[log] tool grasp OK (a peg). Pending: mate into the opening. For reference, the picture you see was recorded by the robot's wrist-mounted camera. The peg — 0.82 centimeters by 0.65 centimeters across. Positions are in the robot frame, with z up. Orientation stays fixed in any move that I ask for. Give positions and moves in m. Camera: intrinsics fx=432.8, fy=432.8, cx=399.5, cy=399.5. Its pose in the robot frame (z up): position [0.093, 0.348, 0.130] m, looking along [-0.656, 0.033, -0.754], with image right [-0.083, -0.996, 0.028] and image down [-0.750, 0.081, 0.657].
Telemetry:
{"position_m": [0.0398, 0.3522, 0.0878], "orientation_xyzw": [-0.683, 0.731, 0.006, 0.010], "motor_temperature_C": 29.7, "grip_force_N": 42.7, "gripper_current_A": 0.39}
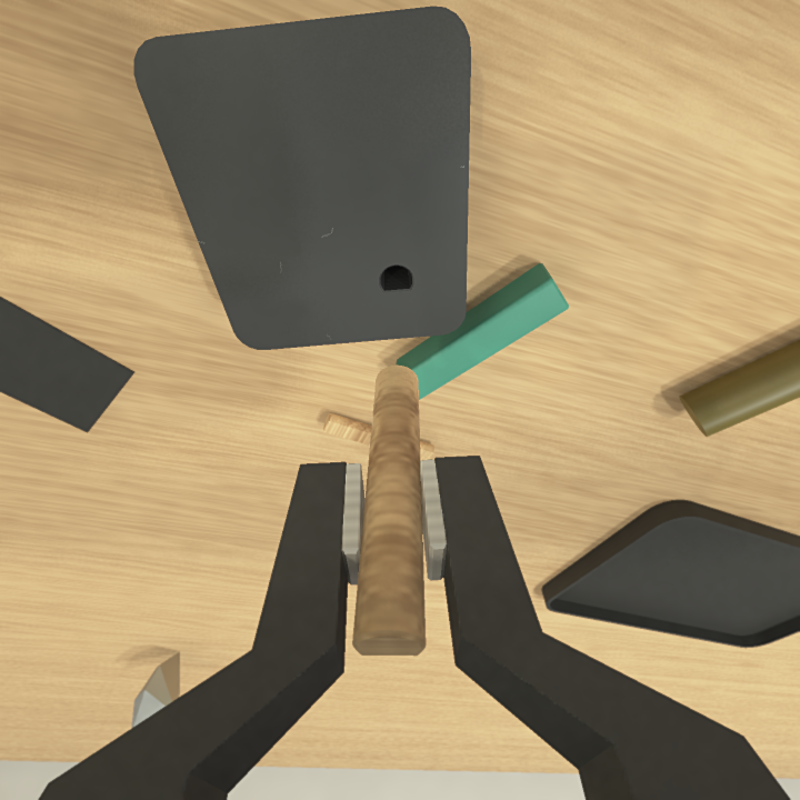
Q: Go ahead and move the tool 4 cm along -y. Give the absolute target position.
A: [0.0398, 0.3122, 0.0878]
